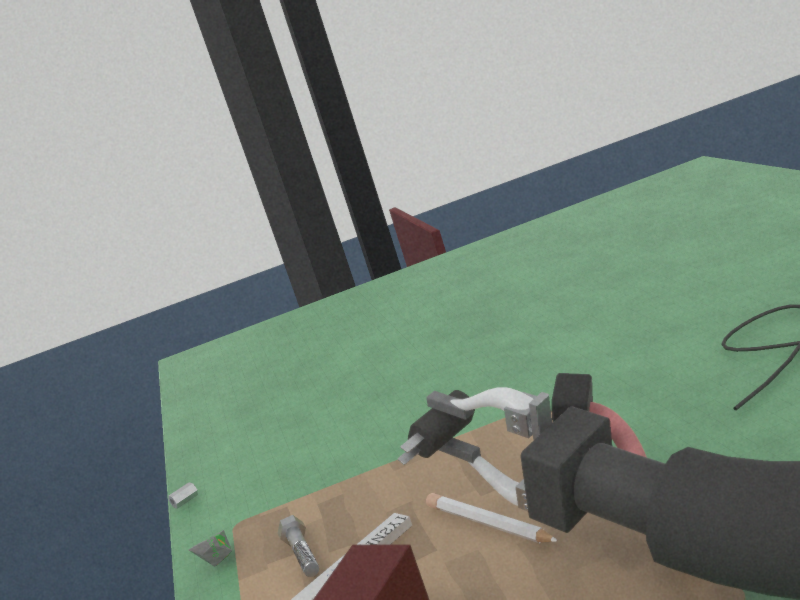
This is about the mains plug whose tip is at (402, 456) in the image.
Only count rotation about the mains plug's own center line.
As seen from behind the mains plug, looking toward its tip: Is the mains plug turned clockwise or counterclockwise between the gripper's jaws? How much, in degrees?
24 degrees counterclockwise

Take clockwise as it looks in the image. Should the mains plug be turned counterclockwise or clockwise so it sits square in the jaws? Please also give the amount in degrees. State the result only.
24 degrees counterclockwise
